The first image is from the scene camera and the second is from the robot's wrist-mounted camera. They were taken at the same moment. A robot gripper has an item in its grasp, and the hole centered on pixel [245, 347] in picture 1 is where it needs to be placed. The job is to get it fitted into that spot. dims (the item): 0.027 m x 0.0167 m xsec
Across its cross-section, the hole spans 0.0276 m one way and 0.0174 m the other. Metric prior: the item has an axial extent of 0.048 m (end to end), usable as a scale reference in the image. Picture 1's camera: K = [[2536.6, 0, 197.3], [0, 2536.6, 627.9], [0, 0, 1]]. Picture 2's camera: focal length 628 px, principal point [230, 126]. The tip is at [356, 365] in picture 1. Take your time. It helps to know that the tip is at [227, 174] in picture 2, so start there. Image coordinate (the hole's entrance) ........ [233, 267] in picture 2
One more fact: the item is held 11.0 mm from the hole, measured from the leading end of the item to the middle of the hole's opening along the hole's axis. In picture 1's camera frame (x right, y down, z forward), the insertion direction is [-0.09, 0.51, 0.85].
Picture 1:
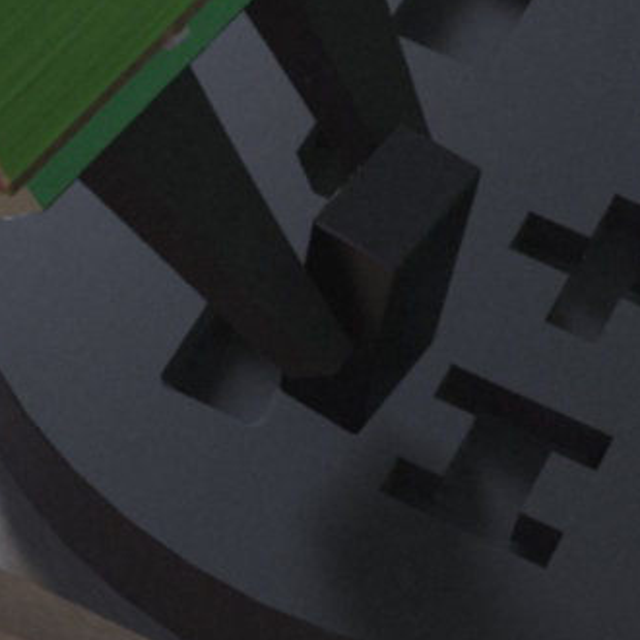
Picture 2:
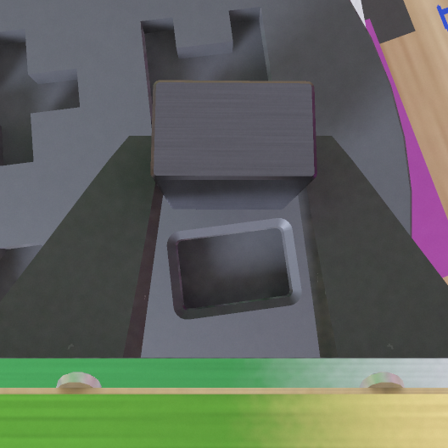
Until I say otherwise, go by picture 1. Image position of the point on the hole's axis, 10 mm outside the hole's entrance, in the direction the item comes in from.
[250, 314]
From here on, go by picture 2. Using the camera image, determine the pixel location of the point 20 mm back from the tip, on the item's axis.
[229, 159]
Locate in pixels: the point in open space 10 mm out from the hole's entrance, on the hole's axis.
[234, 268]
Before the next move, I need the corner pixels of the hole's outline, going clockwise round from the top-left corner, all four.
[174, 239], [283, 225], [294, 296], [182, 311]
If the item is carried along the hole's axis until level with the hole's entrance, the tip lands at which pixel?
[227, 180]
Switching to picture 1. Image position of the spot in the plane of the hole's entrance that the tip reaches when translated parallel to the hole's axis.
[348, 401]
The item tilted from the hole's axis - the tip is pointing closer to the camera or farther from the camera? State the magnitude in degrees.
1 degree farther
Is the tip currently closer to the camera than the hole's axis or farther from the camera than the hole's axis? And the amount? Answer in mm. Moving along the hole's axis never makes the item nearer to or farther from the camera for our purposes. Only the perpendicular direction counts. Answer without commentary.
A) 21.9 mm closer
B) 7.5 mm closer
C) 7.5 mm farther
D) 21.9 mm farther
B
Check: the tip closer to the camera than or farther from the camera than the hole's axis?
Closer
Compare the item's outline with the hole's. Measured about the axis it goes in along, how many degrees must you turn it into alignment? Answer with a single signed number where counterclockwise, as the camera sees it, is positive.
+8 degrees
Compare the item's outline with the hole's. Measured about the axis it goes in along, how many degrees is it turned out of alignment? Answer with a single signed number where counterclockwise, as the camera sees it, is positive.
-8 degrees
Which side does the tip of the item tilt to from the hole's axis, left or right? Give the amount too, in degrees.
0 degrees
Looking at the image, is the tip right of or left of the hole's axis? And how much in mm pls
20.4 mm right
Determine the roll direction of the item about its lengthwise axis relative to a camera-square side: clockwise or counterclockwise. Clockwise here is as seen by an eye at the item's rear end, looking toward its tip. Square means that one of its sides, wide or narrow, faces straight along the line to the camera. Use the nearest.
Clockwise
